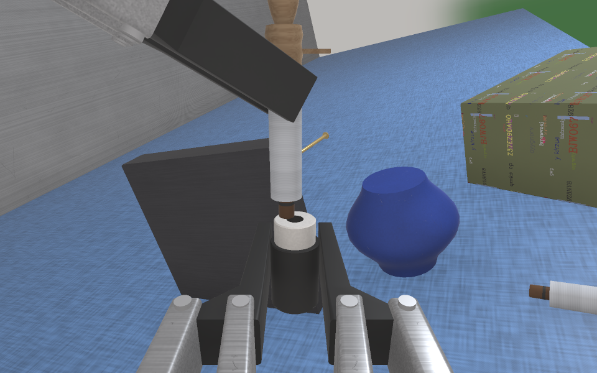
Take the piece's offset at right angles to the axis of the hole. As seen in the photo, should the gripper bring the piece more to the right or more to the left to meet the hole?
It should bring it more to the right.

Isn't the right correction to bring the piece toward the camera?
Yes

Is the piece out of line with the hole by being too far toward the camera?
No
